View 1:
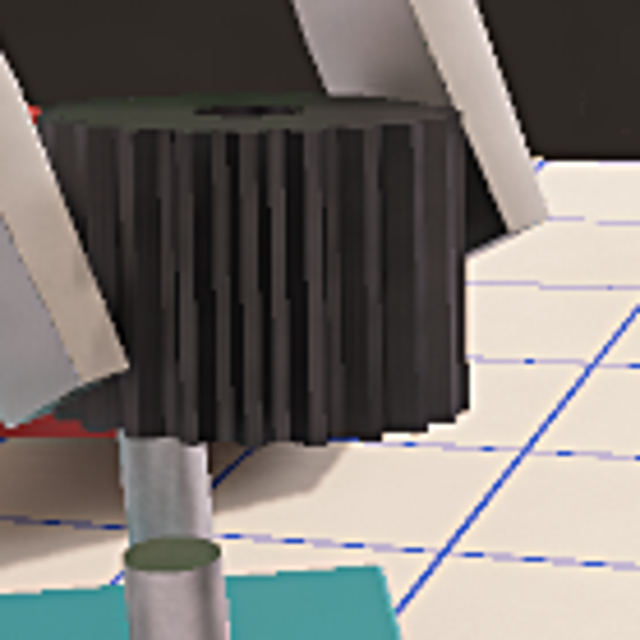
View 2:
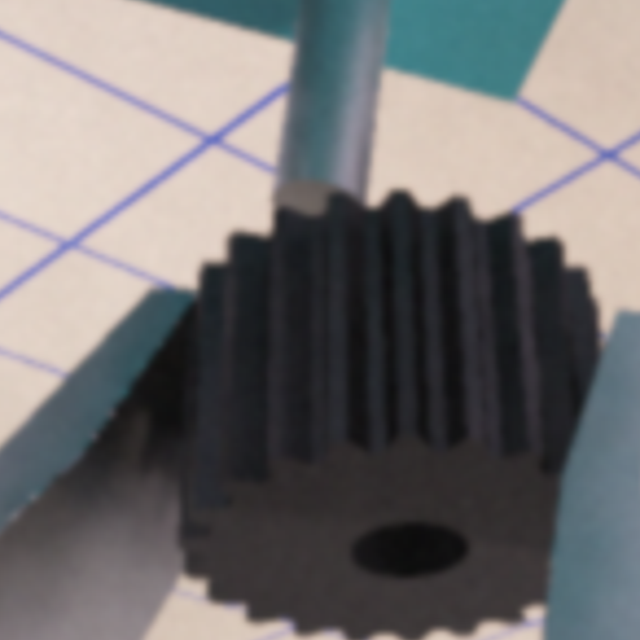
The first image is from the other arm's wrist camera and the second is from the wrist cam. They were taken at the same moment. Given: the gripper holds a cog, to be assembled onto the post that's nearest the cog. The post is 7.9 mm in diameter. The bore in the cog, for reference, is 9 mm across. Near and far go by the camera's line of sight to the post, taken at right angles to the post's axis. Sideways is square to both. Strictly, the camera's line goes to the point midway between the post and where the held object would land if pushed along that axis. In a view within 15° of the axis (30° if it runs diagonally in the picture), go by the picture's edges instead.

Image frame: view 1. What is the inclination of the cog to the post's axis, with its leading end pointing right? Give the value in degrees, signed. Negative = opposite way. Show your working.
Leading end at (253, 404)
20 mm back along its center line: (247, 151)
If it were straight, that would be at (228, 158)
The difference has a component of 20.4 px right
At about 12.85 px/mm, that's 20.4 / 12.85 = 1.6 mm
Its tail end leans asin(1.6 / 20) = 5° that way, so its leading end points left
Final answer: -5
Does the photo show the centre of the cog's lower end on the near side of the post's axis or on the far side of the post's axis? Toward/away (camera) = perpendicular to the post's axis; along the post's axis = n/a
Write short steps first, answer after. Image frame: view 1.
View 1: leading end at (253, 404), post at (171, 554)
View 2: leading end at (402, 317), post at (318, 206)
Let g be the gap along the axis, d the offset away from view 1's camera, and s the offset to the right in view 1
s ≈ 7.6 mm
In view 1 it looks 11.0 mm out along the axis: 0.93 g + 0.36 d - 0.01 s = 11.0
In view 2 it looks 8.2 mm out along the axis: 0.83 g - 0.55 d + 0.07 s = 8.2
Solving: g = 10.9 mm, d = 2.5 mm
Final answer: Far side
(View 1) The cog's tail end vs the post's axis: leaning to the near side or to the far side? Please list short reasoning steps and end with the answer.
If it were straight, the cog would be seen about 71° from end-on
It's seen about 79° from end-on
Its tail end leans 79 - 71 = 8° to the far side, so its leading end points to the near side
Final answer: Far side
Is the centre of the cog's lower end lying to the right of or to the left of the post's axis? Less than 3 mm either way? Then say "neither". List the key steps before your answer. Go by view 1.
Leading end at (253, 404), post at (171, 554)
Gap along the axis ≈ 10.9 mm
Pushed straight on, it lands at (266, 535)
Its miss has a component of 96.3 px right
Scale that way ≈ 12.71 px/mm
Offset = 96.3 / 12.71 = 7.6 mm
Final answer: Right
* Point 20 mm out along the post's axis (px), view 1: (145, 309)
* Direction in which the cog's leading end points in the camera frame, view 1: [0.02, 1.00, 0.01]
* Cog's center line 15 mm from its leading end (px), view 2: (407, 463)
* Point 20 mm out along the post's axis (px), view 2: (292, 405)
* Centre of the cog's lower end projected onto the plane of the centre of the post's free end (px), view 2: (413, 213)
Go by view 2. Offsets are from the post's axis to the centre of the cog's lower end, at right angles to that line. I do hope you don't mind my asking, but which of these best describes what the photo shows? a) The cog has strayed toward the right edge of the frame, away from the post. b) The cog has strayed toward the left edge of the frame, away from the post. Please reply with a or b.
a
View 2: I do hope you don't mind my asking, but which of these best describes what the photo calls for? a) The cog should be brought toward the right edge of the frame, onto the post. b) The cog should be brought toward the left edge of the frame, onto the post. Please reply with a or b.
b
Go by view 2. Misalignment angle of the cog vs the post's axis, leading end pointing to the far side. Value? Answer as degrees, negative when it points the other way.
7
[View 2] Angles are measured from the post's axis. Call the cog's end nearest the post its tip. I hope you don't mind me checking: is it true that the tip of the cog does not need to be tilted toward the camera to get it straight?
No
